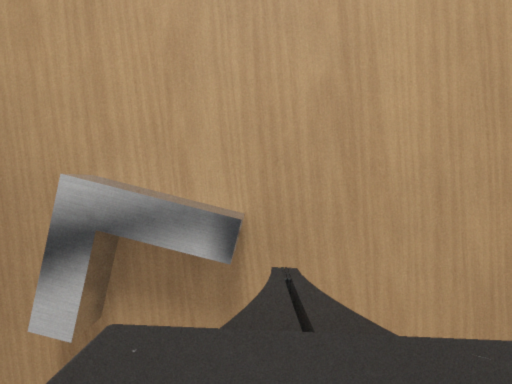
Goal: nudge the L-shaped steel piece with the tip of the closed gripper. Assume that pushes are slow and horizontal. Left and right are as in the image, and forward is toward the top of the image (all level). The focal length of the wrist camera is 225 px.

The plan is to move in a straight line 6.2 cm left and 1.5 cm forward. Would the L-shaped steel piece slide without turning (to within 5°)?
Yes.

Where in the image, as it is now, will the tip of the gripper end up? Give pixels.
(190, 253)

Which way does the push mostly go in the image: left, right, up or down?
left

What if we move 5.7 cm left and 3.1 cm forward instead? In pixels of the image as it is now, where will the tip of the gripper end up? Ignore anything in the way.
(197, 229)

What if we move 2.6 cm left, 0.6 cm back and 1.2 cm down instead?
(246, 277)

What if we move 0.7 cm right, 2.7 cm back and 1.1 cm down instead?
(292, 307)
